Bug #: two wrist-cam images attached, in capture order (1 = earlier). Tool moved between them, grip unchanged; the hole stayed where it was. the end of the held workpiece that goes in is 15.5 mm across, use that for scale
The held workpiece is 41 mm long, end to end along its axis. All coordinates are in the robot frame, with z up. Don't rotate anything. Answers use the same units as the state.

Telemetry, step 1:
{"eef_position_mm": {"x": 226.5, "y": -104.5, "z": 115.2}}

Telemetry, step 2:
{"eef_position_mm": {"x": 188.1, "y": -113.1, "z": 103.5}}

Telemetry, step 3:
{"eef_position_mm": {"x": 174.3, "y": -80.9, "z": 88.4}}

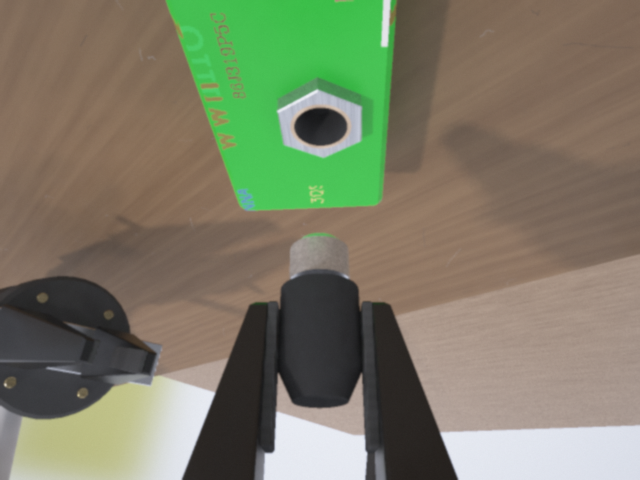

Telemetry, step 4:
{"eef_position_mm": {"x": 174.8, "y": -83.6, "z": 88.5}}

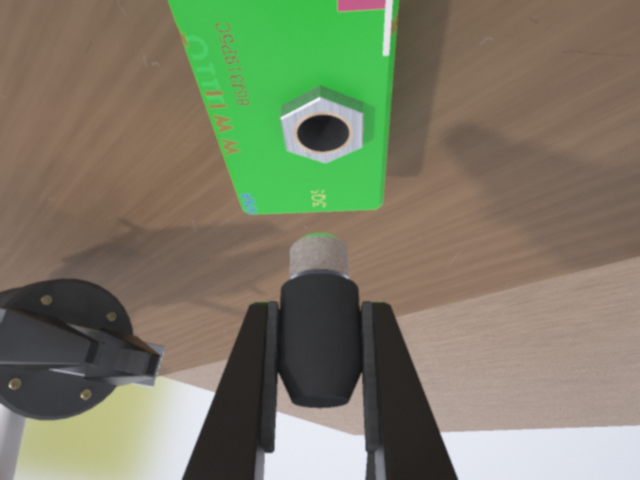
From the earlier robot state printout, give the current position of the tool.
{"x": 174.8, "y": -83.6, "z": 88.5}

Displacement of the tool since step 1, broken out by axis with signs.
{"x": -51.7, "y": 20.9, "z": -26.7}
